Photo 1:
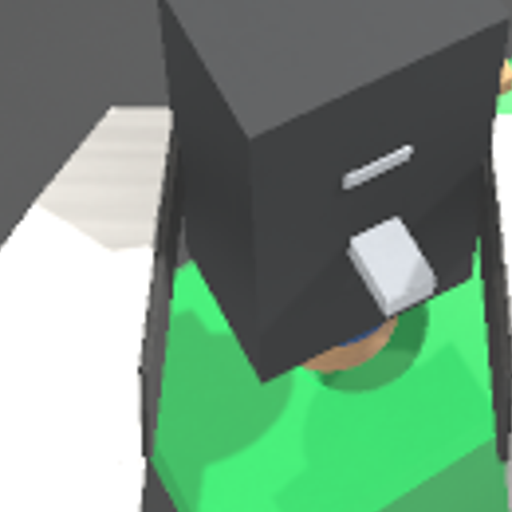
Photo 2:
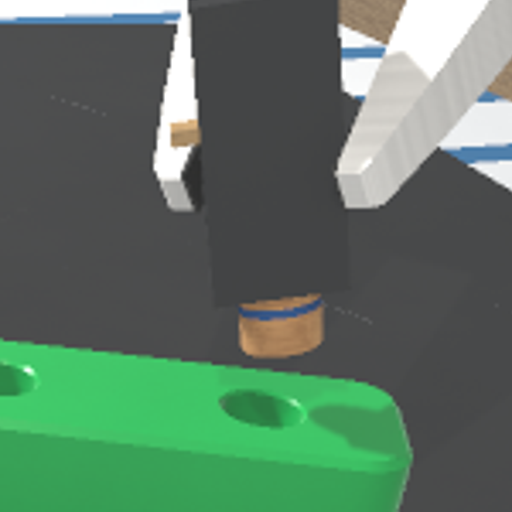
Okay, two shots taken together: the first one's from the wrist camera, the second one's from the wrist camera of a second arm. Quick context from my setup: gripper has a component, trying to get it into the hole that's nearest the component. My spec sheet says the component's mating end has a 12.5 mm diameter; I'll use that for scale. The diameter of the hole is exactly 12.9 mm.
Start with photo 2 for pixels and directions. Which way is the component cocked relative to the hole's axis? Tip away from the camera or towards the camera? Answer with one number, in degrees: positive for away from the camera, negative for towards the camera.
-3
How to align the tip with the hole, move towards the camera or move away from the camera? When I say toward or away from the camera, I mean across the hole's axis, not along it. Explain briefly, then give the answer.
Photo 2: tip at (282,344), hole at (262,407)
Photo 1: tip at (327,307), hole at (356,323)
Let g be the gap along the axis, d the offset away from photo 2's camera, and s the offset to the right in photo 2
s ≈ 0.8 mm
In photo 2 it looks 9.9 mm out along the axis: 0.91 g + 0.4 d = 9.9
In photo 1 it looks 2.5 mm out along the axis: 0.43 g - 0.88 d + 0.19 s = 2.5
Solving: g = 9.9 mm, d = 2.2 mm
Final answer: Towards
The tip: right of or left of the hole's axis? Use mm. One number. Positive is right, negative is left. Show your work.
Tip at (282,344), hole at (262,407)
Gap along the axis ≈ 9.9 mm
Pushed straight in, it lands at (269,403)
Its miss has a component of 5.4 px right
Scale that way ≈ 6.42 px/mm
Offset = 5.4 / 6.42 = 0.8 mm
Final answer: 0.8
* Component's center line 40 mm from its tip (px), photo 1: (331,80)
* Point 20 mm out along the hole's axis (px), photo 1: (297,239)
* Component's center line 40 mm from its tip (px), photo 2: (265,72)
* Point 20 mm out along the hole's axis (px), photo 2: (289,285)
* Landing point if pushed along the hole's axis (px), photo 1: (355,346)
